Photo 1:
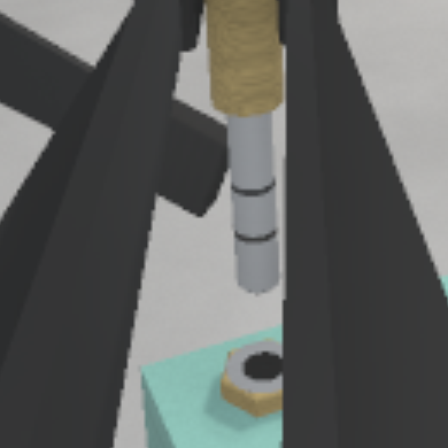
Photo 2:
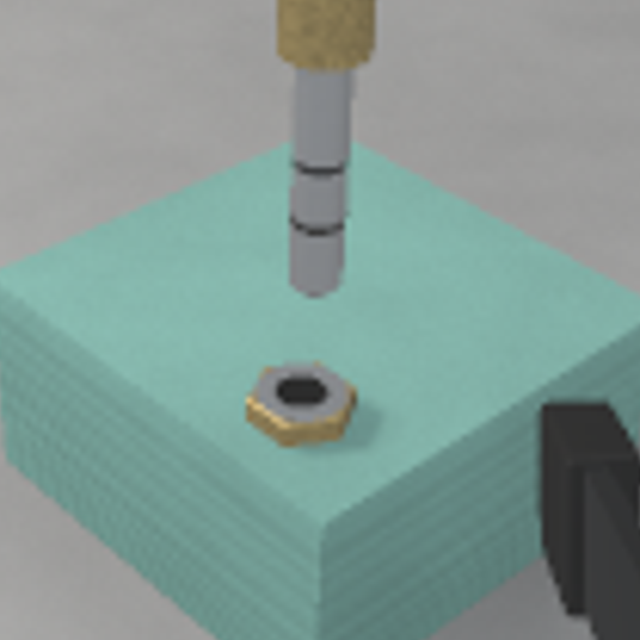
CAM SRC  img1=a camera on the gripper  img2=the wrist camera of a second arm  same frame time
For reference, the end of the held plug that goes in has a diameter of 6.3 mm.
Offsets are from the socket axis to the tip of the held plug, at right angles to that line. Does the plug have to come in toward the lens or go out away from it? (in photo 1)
out
